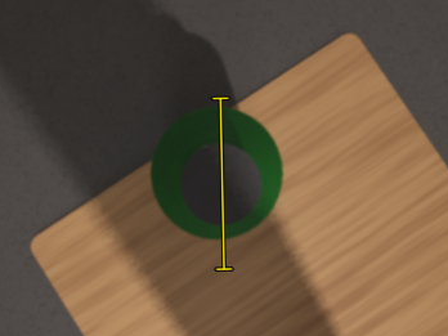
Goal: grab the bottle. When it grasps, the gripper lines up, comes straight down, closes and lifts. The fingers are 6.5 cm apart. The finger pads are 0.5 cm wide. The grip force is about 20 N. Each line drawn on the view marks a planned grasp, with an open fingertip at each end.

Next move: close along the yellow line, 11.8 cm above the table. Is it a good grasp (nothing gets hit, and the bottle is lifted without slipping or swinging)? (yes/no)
yes
